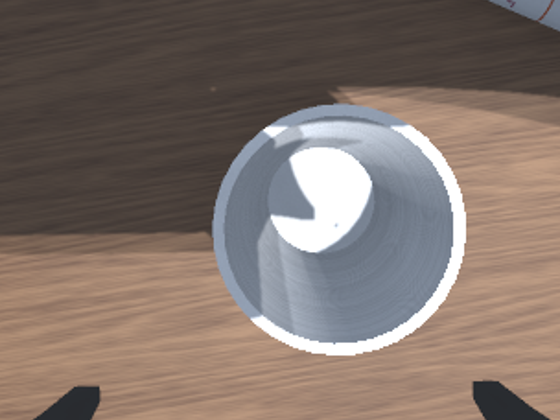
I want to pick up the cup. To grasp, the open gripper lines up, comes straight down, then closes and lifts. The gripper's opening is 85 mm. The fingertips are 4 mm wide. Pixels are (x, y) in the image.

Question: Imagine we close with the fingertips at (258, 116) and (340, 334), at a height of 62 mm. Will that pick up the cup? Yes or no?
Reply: Yes
